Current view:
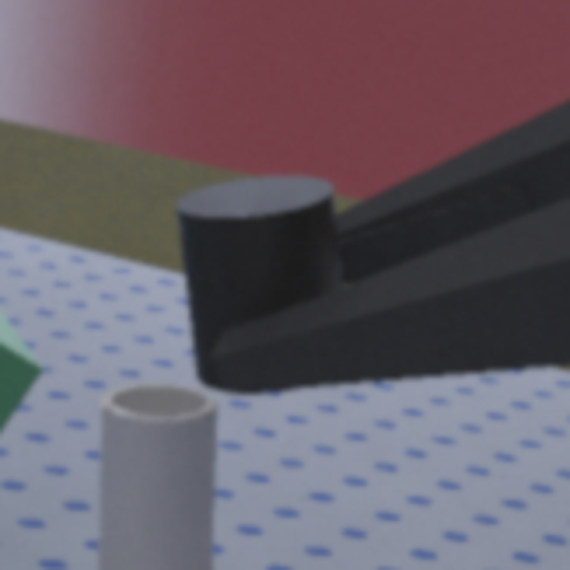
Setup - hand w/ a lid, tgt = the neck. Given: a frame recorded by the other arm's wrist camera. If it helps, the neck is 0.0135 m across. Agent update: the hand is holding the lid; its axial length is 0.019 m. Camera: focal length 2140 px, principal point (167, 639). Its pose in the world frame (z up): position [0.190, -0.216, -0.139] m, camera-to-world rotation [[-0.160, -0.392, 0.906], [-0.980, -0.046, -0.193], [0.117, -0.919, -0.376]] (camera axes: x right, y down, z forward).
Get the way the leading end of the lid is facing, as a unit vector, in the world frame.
[0.00, -0.23, -0.97]
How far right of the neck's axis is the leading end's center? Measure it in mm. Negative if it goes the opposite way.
12.5
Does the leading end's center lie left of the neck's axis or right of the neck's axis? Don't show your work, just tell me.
Right
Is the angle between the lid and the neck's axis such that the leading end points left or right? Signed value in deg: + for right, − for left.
8.1
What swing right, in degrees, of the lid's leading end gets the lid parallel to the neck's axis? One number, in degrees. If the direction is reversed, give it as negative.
-8.1
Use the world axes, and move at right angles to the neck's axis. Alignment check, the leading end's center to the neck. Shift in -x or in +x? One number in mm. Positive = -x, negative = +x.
-10.4
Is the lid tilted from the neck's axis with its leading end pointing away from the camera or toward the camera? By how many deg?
Away, 0.4 degrees
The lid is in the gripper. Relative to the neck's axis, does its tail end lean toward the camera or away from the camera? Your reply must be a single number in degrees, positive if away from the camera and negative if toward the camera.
-0.4
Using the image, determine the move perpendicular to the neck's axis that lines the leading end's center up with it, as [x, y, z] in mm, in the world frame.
[10.4, 10.7, -0.8]
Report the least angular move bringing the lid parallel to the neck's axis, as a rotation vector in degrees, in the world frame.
[8, -1, 0]
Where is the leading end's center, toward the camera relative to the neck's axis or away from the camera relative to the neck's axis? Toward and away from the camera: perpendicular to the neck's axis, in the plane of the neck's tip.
Toward
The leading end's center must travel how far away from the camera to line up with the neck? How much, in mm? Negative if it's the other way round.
8.1
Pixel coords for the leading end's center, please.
(272, 370)
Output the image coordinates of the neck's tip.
(159, 400)
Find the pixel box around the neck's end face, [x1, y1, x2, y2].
[101, 382, 218, 419]
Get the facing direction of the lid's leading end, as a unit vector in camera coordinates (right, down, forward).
[0.12, 0.90, 0.42]
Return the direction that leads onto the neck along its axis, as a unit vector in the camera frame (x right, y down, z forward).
[-0.03, 0.91, 0.42]
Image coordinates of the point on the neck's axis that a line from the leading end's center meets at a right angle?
(161, 344)
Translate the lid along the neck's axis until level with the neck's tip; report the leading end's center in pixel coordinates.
(269, 427)
